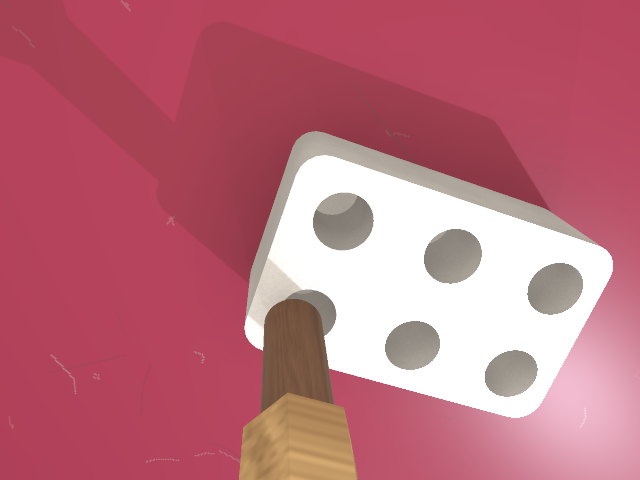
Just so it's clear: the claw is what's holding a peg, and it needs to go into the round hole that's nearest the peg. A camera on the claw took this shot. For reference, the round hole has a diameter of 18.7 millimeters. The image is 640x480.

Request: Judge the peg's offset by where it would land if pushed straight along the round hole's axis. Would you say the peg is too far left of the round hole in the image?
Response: Yes
